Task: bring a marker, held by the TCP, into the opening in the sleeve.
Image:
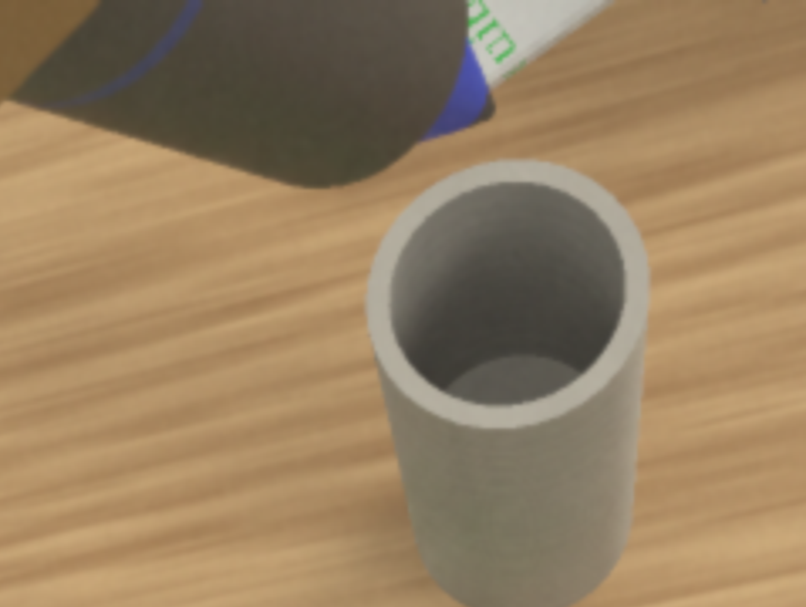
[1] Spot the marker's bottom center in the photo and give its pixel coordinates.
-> (483, 109)
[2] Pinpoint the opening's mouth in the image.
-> (506, 293)
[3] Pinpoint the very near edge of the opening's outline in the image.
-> (514, 405)
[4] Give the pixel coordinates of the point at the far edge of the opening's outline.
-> (497, 182)
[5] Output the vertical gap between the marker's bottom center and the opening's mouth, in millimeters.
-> 17 mm
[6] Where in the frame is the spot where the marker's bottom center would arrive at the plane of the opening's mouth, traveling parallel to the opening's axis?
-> (491, 209)
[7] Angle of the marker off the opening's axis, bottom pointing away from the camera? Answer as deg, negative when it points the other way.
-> +14
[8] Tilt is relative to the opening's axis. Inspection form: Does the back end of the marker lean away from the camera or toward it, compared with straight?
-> The back end leans 14° toward the camera.
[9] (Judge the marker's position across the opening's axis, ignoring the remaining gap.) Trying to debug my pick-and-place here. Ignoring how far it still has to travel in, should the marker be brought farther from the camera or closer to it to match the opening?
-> Closer
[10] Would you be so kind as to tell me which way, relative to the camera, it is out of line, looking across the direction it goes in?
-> Away from the camera
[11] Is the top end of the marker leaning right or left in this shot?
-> Left.
